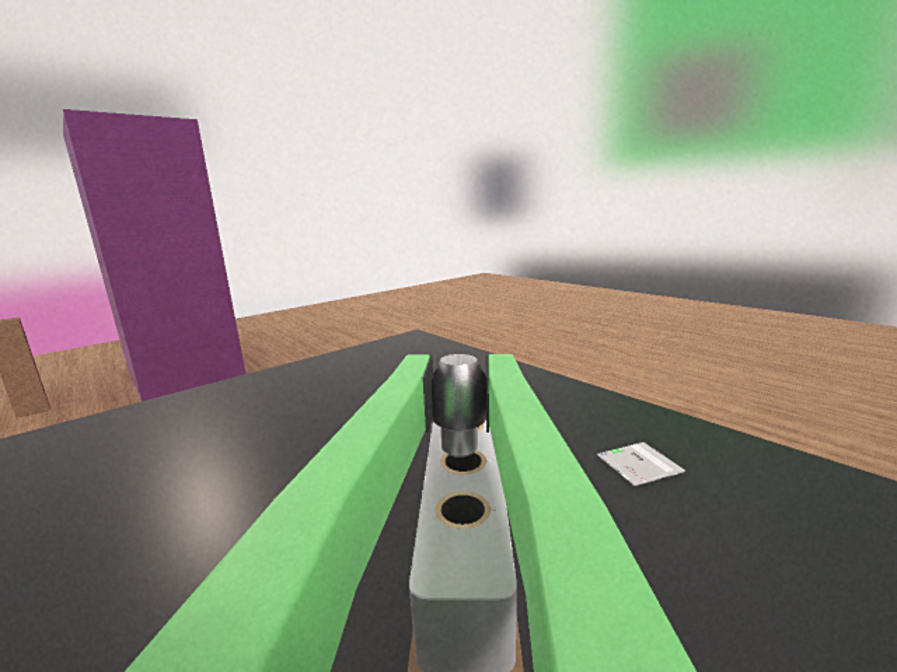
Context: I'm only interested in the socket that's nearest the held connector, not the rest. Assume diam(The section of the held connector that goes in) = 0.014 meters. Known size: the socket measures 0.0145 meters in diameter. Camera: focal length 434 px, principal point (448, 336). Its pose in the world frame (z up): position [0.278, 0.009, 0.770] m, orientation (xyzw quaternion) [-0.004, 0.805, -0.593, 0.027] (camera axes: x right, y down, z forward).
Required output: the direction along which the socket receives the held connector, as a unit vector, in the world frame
[0.00, 0.00, -1.00]

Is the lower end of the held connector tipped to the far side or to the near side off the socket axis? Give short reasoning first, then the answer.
If it were straight, the held connector would be seen about 58° from end-on
It's seen about 61° from end-on
Its top leans 61 - 58 = 3° to the far side, so its lower end points to the near side
=> Near side

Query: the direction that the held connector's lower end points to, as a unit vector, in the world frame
[0.03, 0.05, -1.00]

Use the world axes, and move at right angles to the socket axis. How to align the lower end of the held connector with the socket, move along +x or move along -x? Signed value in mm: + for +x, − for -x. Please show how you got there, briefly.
Move right ≈ 1.4 mm, along [-1.00, -0.03, 0.00]
Move to the far side ≈ -0.1 mm, along [0.03, -1.00, 0.00]
x: 1.4 × -1.0 + -0.1 × 0.03 = -1.4 mm
=> -1.4

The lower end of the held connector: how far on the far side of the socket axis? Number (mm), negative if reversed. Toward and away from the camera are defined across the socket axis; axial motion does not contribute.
0.1

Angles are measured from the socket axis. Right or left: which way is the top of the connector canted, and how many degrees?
Right, 2 degrees

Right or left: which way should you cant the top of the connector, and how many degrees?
Left, 2 degrees

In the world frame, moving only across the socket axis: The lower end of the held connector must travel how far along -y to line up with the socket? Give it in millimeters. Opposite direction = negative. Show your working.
Move right ≈ 1.4 mm, along [-1.00, -0.03, 0.00]
Move to the far side ≈ -0.1 mm, along [0.03, -1.00, 0.00]
y: 1.4 × -0.03 + -0.1 × -1.0 = 0.1 mm
=> -0.1

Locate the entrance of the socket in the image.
(463, 460)

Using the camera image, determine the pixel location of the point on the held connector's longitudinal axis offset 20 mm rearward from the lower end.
(459, 403)

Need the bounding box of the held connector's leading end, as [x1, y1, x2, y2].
[446, 445, 472, 457]

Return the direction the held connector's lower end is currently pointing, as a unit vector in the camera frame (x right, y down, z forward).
[0.01, 0.97, 0.25]

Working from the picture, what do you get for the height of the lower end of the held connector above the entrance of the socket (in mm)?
4.2

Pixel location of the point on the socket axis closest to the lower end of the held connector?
(462, 451)

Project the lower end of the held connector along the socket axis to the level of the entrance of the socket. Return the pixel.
(459, 460)

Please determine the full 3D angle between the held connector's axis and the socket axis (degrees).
3
